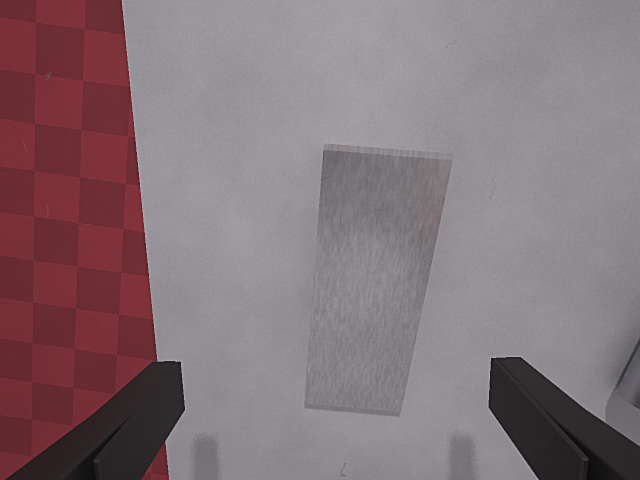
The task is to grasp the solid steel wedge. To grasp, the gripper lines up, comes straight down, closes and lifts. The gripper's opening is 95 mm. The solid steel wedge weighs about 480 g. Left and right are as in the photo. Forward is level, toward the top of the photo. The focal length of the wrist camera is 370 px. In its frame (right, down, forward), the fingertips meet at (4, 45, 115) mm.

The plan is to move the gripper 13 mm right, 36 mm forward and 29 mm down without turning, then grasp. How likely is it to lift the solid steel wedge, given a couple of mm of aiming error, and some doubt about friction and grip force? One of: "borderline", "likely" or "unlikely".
likely

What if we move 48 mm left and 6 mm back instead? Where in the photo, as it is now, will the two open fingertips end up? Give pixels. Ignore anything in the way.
(35, 401) and (331, 399)

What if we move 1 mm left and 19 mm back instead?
(183, 440) and (481, 438)

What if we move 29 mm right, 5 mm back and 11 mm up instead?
(269, 425) and (610, 423)

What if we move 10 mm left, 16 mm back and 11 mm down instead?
(168, 410) and (442, 408)
